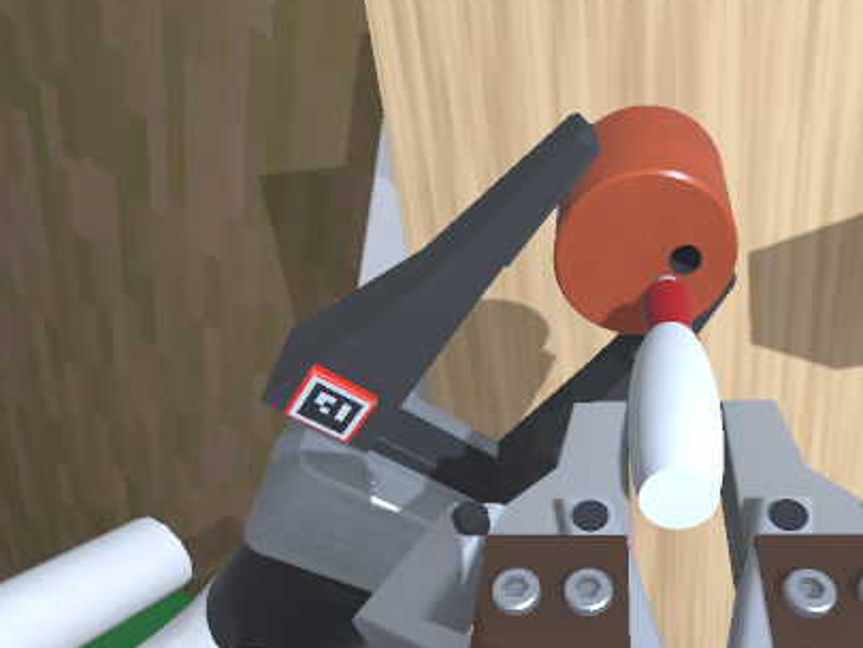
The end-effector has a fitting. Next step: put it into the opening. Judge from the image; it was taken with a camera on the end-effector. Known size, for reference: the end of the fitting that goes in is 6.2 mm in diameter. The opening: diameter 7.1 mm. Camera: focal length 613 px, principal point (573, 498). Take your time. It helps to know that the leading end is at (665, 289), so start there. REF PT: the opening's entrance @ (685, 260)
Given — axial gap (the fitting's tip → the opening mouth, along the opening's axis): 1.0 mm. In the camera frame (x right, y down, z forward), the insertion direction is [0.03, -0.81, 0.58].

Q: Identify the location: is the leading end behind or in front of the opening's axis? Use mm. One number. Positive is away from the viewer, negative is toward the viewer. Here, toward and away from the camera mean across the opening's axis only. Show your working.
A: Leading end at (665, 289), opening at (685, 260)
Gap along the axis ≈ 1.0 mm
Pushed straight in, it lands at (665, 286)
Its miss has a component of 22.6 px away from the viewer
Scale that way ≈ 3.96 px/mm
Offset = 22.6 / 3.96 = 5.7 mm
Answer: 5.7
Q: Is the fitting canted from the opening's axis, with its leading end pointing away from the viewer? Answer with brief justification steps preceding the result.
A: If it were straight, the fitting would be seen about 36° from end-on
It's seen about 20° from end-on
Its rear end leans 36 - 20 = 16° toward the viewer, so its leading end points away from the viewer
Answer: Yes
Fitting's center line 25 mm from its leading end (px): (668, 335)
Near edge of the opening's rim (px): (683, 245)
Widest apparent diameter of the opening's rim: 34 px
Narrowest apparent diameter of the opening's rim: 29 px
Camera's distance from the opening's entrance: 14.3 cm
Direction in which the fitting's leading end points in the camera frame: [0.10, -0.62, 0.78]
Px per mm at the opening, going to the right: 4.8
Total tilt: 16 degrees
